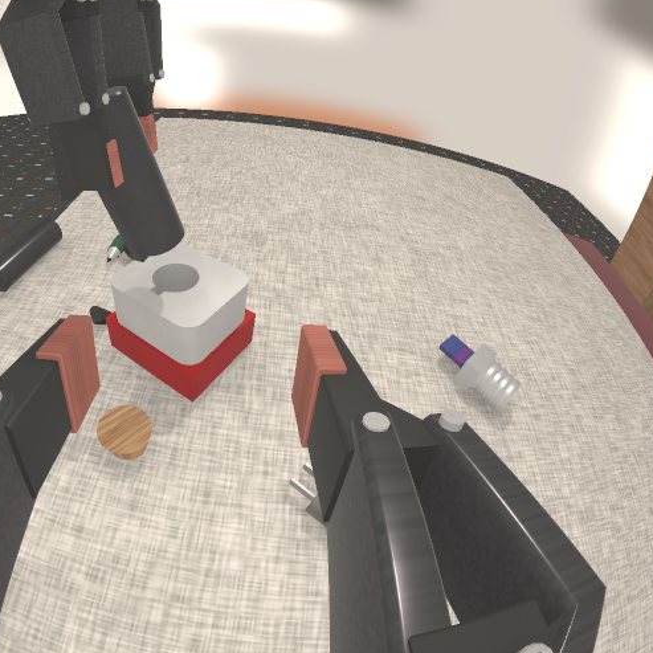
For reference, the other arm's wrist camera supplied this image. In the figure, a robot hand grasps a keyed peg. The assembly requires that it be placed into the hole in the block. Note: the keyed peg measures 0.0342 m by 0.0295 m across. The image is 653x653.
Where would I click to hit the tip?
(160, 240)
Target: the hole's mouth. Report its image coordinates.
(175, 277)
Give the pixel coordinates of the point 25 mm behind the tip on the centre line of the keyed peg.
(144, 204)
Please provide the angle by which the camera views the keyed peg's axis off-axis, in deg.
58
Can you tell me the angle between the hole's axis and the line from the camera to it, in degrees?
52
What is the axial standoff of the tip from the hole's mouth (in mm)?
32.0
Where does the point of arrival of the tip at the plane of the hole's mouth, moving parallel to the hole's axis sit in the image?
(163, 284)
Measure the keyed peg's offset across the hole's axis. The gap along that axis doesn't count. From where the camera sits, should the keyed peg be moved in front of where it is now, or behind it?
behind
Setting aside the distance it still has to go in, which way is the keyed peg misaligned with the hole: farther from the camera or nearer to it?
Nearer
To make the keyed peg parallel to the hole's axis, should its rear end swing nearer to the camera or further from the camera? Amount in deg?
2° further
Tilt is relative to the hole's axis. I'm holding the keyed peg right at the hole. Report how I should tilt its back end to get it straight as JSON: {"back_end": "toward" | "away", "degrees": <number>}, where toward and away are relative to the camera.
{"back_end": "away", "degrees": 2}
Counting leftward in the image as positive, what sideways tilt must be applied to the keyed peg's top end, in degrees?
-18°
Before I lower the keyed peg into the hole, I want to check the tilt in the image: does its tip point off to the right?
Yes
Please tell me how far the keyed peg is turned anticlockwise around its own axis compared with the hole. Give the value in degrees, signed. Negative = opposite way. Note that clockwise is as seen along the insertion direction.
2
